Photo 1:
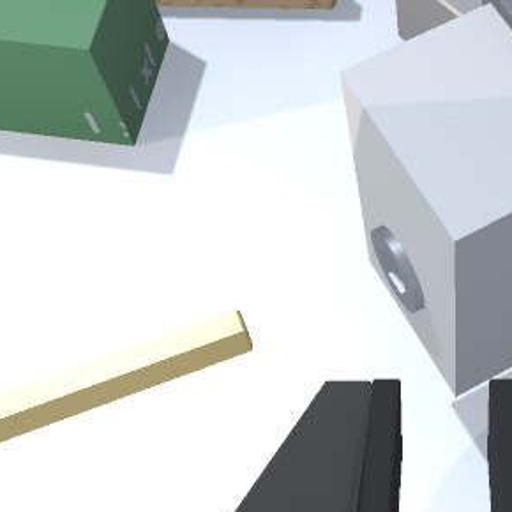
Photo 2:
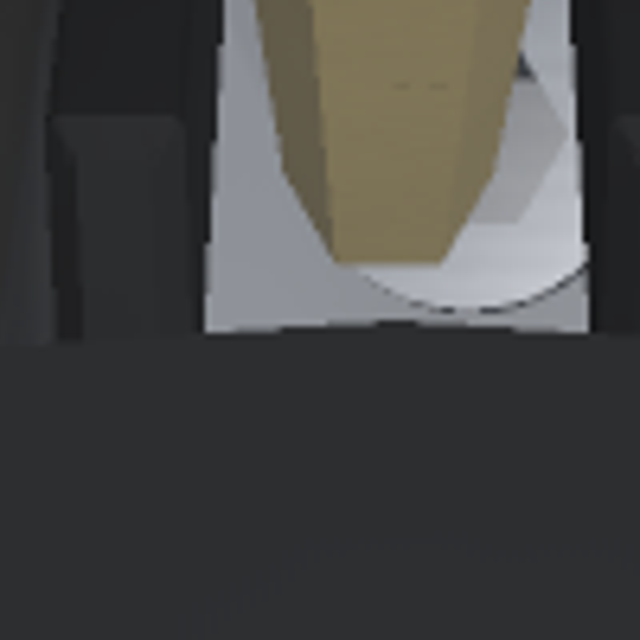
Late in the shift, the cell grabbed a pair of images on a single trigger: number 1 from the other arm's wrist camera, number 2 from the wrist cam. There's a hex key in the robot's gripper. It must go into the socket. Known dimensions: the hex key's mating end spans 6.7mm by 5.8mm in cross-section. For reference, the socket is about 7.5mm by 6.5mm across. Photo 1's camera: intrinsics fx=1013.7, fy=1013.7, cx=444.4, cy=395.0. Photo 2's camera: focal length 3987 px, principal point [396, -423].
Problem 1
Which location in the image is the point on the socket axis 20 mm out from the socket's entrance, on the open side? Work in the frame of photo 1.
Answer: [263, 337]
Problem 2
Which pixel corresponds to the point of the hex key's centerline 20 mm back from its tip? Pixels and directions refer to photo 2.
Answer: [390, 74]
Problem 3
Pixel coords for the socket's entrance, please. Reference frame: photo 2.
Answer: [468, 135]
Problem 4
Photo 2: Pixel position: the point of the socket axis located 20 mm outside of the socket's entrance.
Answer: [394, 52]
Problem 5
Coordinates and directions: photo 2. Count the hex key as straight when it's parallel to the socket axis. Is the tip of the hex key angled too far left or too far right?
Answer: Too far left
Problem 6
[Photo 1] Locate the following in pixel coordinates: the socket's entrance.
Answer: [393, 272]
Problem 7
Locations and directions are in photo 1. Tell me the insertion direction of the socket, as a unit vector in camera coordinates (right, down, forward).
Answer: [0.87, -0.46, 0.19]
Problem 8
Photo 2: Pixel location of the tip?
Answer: [388, 174]
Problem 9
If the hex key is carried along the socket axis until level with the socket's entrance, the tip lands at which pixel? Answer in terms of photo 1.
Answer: [391, 256]
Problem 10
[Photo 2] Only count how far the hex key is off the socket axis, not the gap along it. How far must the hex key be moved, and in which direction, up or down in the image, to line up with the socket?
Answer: 4.1 mm up
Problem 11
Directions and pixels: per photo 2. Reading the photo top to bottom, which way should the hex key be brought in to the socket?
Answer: Toward the top
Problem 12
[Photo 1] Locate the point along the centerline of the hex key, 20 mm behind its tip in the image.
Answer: [98, 382]
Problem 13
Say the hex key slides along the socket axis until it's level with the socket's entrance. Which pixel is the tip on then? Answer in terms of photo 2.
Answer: [469, 247]
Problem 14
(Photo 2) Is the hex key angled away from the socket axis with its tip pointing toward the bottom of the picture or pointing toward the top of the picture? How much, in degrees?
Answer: 0°
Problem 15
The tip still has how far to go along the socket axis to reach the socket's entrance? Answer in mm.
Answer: 21.6 mm
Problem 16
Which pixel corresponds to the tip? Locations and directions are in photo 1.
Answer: [246, 328]
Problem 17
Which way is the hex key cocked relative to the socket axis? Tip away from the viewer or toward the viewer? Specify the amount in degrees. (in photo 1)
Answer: 4° toward
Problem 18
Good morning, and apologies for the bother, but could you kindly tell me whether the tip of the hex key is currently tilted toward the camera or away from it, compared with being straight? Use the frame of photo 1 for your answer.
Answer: Toward
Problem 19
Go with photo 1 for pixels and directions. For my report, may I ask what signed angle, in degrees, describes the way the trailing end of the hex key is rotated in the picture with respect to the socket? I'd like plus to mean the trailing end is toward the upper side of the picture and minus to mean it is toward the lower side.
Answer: +7°
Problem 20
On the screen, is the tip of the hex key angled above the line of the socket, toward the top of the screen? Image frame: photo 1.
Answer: No
